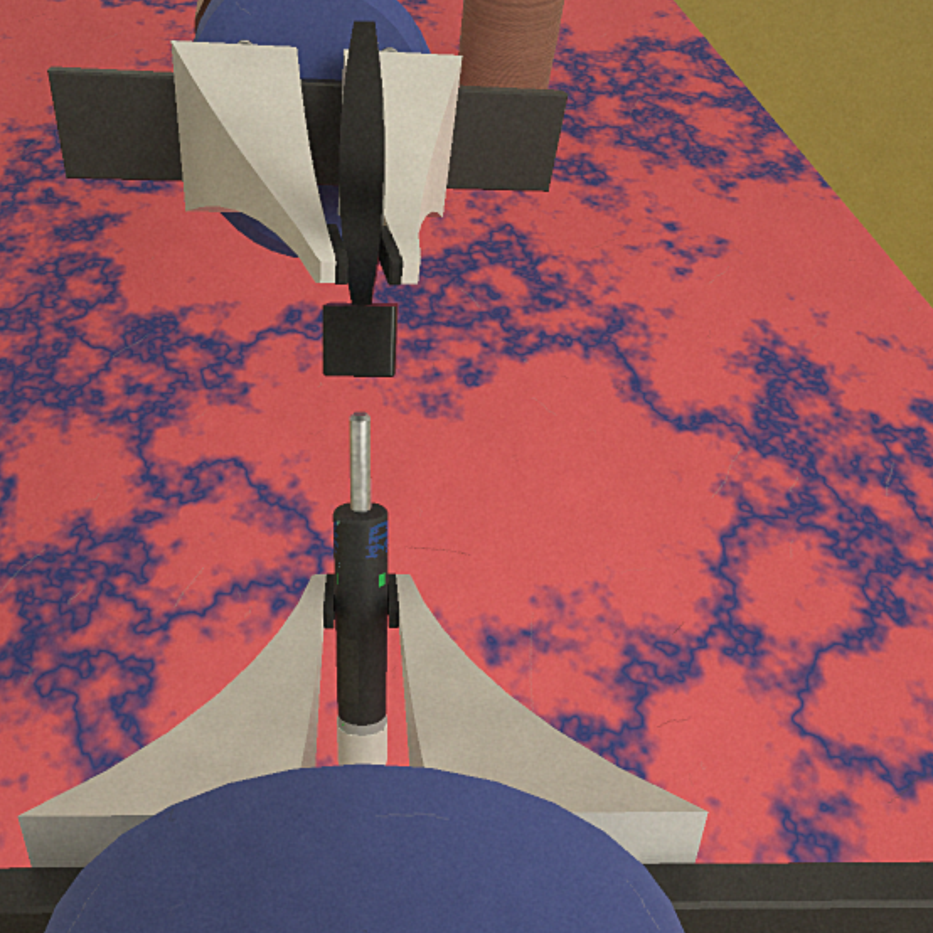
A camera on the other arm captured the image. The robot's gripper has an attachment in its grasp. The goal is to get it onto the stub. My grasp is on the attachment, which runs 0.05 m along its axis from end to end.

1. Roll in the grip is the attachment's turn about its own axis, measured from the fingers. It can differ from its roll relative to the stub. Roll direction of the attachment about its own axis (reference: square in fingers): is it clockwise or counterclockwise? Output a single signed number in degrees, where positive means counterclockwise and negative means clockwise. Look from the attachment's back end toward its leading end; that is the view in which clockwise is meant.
-12
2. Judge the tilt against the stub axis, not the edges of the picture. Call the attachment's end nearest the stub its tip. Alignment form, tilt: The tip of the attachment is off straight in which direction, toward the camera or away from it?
The tip is off straight by 3° toward the camera.
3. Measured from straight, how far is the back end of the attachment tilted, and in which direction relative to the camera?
3°, away from the camera
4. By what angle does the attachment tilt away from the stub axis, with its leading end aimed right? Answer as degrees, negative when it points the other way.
-1
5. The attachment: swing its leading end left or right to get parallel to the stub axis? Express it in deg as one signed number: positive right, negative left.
1
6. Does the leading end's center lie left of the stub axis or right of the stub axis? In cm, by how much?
Right, 0.02 cm
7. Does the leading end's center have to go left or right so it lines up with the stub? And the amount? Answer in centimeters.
Left, 0.02 cm
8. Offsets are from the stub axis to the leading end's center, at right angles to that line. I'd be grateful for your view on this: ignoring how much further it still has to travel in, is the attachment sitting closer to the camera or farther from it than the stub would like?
closer
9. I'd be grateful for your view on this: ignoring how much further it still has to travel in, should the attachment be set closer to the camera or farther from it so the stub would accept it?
farther
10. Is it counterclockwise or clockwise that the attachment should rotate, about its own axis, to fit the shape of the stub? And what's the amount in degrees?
Counterclockwise, 4 degrees
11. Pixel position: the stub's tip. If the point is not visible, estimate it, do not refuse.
[359, 413]
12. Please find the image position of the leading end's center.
[360, 372]
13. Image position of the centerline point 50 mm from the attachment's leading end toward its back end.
[365, 29]
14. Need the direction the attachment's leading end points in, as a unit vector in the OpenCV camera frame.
[-0.01, 0.92, 0.39]
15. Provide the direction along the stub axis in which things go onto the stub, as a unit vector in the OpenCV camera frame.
[0.01, 0.90, 0.44]
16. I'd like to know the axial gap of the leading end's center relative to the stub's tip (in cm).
0.79 cm
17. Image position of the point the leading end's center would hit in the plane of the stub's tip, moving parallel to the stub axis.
[361, 417]
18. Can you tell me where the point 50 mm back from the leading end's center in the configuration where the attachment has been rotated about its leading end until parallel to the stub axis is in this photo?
[358, 24]
